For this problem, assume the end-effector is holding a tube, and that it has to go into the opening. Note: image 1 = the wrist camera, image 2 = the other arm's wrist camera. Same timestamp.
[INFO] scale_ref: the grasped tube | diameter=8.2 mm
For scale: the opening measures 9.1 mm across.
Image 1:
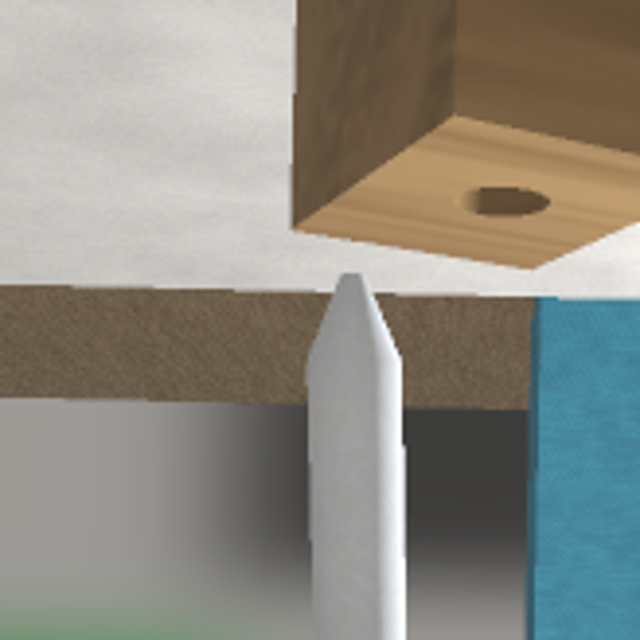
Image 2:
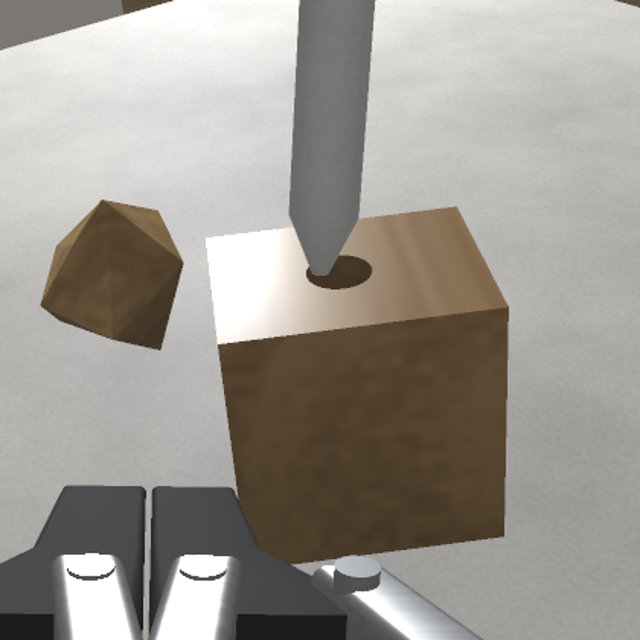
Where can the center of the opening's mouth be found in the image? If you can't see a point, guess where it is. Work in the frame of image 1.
(502, 202)

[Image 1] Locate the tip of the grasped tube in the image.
(352, 274)

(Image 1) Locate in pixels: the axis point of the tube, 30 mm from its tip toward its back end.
(359, 619)

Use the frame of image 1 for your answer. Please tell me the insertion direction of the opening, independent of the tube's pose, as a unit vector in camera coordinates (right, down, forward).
[0.02, -1.00, 0.05]

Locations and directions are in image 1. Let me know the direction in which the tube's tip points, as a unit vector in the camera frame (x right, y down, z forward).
[-0.01, -0.99, -0.13]

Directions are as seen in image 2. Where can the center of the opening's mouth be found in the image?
(339, 271)

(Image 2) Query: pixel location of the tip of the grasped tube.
(320, 272)

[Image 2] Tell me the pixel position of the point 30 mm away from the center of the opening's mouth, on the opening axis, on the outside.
(325, 62)

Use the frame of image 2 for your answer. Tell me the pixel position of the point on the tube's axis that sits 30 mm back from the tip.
(335, 21)

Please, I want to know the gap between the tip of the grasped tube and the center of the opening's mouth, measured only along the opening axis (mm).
10.3 mm

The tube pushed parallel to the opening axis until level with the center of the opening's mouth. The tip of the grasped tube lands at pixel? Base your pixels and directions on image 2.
(325, 343)

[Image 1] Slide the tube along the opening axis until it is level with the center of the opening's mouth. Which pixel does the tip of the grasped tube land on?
(355, 157)

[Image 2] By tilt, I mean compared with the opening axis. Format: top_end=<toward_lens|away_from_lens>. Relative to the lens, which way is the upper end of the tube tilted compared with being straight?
top_end=away_from_lens

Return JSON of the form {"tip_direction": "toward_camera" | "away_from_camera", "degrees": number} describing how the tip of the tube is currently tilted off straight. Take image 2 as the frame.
{"tip_direction": "toward_camera", "degrees": 7}

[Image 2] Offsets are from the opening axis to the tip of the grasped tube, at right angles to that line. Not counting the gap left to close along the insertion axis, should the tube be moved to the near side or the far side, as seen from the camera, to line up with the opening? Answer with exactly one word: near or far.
far

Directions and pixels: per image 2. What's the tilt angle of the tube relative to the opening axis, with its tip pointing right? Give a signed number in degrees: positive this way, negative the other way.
-7

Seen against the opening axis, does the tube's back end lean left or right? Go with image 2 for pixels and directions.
Right

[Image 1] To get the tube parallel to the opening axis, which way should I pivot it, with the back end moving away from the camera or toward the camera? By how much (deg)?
Toward, 10 degrees
